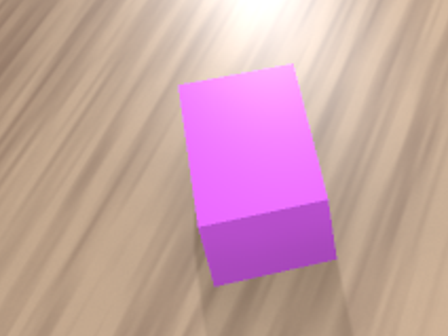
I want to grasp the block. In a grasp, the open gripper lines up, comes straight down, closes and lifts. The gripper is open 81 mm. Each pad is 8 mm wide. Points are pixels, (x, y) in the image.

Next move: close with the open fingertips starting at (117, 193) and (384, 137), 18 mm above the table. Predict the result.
It's held firmly, and lifts cleanly.
